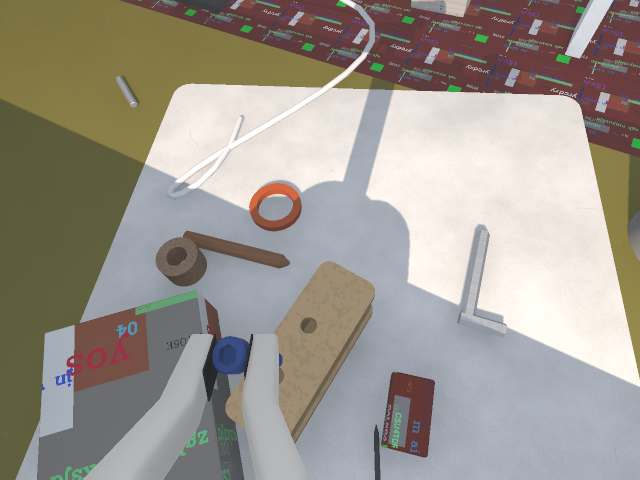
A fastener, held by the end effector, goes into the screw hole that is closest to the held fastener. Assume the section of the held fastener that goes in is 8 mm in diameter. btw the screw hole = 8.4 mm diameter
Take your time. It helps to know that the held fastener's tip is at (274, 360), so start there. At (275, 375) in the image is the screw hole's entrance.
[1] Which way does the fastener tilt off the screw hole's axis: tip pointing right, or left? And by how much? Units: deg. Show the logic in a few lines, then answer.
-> Tip at (274, 360)
50 mm back along its center line: (227, 355)
If it were straight, that would be at (248, 332)
The difference has a component of 19.8 px left
At about 2.92 px/mm, that's 19.8 / 2.92 = 6.8 mm
Its rear end leans asin(6.8 / 50) = 8° that way, so its tip points right
Answer: 8° right
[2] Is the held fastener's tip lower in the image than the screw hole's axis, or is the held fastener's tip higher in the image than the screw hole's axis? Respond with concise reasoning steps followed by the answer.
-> Tip at (274, 360), screw hole at (275, 375)
Gap along the axis ≈ 15.6 mm
Pushed straight in, it lands at (280, 366)
Its miss has a component of 9.2 px up in the image
Scale that way ≈ 2.17 px/mm
Offset = 9.2 / 2.17 = 4.2 mm
Answer: Higher
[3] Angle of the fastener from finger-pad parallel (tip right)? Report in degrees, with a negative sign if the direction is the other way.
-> +13
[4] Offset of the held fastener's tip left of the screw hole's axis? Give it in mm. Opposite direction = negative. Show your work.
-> Tip at (274, 360), screw hole at (275, 375)
Gap along the axis ≈ 15.6 mm
Pushed straight in, it lands at (280, 366)
Its miss has a component of 4.5 px right
Scale that way ≈ 2.06 px/mm
Offset = 4.5 / 2.06 = 2.2 mm
Answer: -2.2
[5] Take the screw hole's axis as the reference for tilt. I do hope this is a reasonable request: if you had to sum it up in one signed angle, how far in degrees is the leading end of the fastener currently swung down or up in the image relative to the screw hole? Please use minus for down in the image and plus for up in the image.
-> +8°
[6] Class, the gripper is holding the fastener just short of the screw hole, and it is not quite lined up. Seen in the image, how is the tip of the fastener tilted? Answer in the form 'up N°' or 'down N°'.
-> up 8°
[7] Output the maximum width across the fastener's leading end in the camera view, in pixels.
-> 18
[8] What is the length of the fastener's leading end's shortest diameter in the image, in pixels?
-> 16
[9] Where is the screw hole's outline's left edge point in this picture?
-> (266, 376)
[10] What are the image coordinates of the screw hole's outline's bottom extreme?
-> (275, 385)
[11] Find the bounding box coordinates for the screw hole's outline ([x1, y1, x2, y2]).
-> [266, 366, 284, 385]
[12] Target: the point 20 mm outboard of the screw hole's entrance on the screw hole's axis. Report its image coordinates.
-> (267, 368)
